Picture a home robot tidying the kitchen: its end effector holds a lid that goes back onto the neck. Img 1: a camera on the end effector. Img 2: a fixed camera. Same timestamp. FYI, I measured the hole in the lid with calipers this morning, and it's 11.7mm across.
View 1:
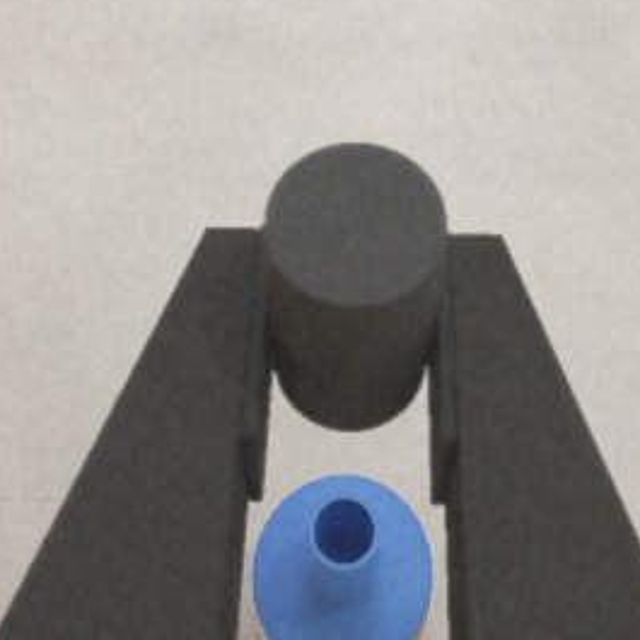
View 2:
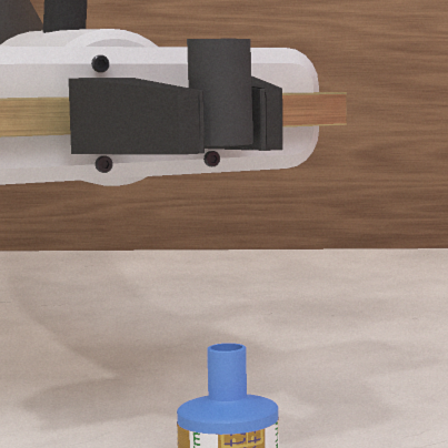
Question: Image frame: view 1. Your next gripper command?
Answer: It's lined up and straight, so push it straight on.
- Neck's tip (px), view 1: (344, 530)
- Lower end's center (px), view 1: (350, 354)
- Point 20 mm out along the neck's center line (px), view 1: (345, 478)
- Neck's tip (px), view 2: (226, 347)
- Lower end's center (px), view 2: (221, 143)
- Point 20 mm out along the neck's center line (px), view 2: (224, 275)
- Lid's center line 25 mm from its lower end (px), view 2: (219, 48)
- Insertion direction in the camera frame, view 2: [0.00, 0.99, 0.16]
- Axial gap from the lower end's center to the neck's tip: 56 mm
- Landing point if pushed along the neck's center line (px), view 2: (226, 347)
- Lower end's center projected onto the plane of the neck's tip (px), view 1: (344, 530)
